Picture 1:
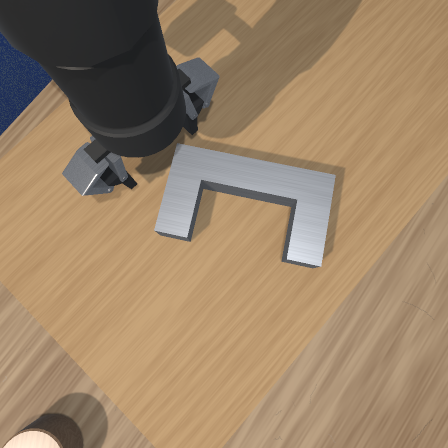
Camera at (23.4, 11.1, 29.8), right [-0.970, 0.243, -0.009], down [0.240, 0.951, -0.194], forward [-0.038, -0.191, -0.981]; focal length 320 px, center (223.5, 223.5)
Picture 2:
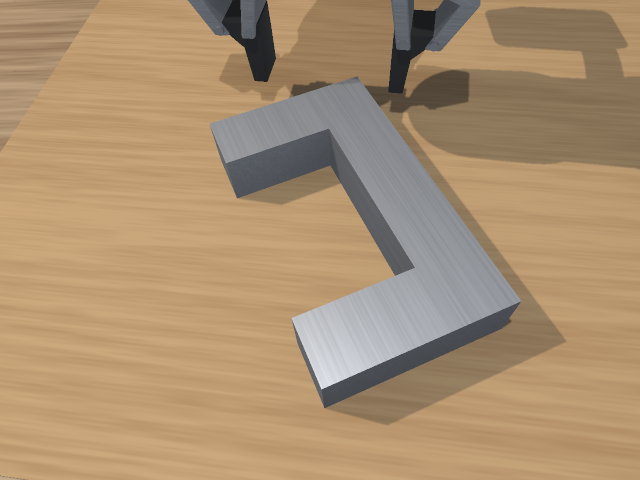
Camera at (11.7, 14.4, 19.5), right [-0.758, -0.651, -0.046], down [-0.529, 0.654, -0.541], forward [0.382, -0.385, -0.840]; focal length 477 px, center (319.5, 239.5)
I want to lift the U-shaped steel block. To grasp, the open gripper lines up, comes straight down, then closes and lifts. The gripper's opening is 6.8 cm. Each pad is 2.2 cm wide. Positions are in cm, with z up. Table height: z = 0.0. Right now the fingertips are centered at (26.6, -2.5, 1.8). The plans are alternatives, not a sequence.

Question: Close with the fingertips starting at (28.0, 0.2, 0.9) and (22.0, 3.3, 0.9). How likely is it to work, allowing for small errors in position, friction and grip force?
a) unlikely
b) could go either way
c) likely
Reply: b

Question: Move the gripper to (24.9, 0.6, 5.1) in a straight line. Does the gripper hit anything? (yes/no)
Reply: no
